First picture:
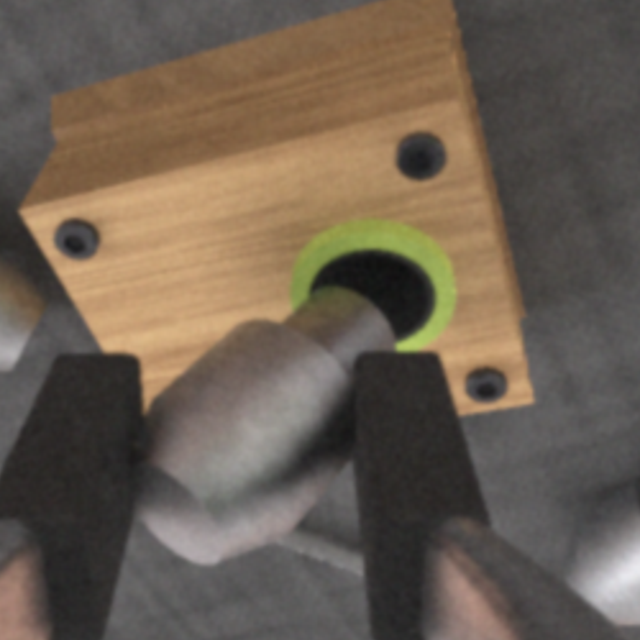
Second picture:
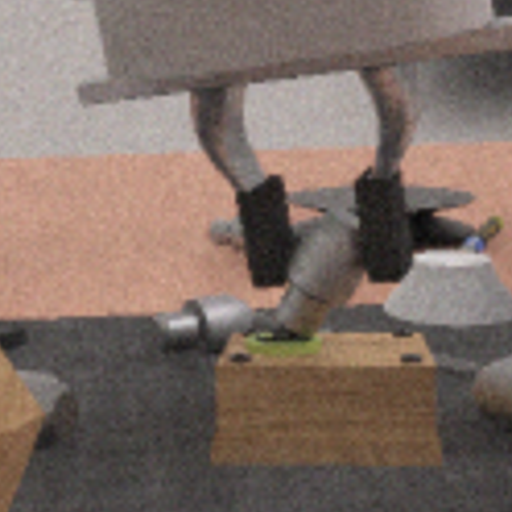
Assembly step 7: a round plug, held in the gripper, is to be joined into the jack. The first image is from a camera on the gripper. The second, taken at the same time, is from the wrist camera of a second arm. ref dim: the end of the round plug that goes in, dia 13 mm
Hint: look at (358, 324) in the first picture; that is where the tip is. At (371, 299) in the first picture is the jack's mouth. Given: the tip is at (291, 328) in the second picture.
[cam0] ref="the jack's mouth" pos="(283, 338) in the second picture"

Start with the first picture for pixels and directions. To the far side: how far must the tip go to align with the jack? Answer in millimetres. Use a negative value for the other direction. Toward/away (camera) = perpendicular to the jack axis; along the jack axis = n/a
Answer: -2
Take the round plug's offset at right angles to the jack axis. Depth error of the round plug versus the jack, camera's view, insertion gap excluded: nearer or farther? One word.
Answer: farther
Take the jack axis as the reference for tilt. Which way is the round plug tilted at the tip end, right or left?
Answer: Right
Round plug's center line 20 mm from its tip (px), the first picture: (258, 425)
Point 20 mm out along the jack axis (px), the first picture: (370, 422)
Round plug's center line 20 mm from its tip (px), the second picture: (327, 265)
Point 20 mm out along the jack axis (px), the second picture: (282, 263)
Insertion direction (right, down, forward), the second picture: [0.01, 1.00, 0.07]
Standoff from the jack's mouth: 2 mm
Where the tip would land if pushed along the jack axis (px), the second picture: (291, 337)
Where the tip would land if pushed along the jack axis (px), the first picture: (358, 311)
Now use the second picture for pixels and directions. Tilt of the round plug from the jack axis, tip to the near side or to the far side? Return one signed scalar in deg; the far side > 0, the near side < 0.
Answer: 12
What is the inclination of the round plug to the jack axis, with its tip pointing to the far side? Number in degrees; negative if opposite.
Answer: 12
